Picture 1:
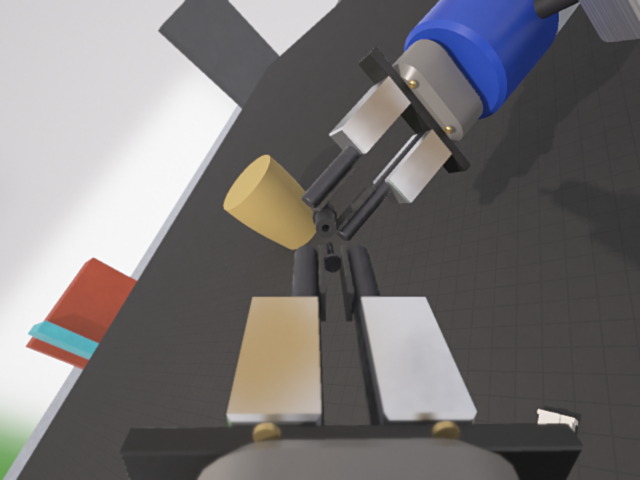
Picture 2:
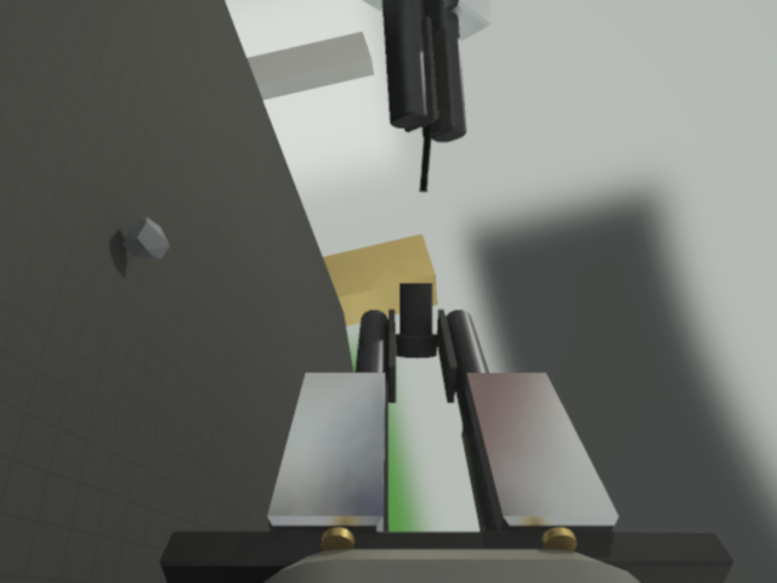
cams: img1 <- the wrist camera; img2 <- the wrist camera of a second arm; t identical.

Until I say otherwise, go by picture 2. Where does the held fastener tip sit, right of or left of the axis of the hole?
Right
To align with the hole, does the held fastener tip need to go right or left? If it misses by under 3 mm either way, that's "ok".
ok
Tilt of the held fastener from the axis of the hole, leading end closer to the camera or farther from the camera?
Farther
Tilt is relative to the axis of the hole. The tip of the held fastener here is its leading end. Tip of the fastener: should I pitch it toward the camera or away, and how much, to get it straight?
Toward, 4°
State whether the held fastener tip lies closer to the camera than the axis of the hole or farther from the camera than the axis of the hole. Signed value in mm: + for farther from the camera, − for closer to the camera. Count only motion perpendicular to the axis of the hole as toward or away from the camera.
-2
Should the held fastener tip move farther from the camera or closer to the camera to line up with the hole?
Farther
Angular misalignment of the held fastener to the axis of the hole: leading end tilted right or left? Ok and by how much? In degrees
Left, 5 degrees
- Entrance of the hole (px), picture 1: (326, 228)
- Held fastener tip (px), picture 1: (329, 244)
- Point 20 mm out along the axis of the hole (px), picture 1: (327, 243)
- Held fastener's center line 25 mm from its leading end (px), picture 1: (332, 263)
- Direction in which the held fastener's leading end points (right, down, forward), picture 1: [-0.03, -0.28, 0.96]
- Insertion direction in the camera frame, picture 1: [-0.02, -0.38, 0.92]
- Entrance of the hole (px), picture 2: (416, 283)
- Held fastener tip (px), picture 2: (423, 192)
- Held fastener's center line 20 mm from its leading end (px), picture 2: (428, 129)
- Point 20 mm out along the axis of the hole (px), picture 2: (416, 223)
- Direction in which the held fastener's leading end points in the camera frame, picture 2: [-0.07, 0.99, 0.09]
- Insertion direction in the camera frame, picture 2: [0.00, 1.00, 0.02]
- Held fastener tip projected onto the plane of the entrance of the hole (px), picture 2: (423, 283)
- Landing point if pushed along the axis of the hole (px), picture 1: (326, 222)
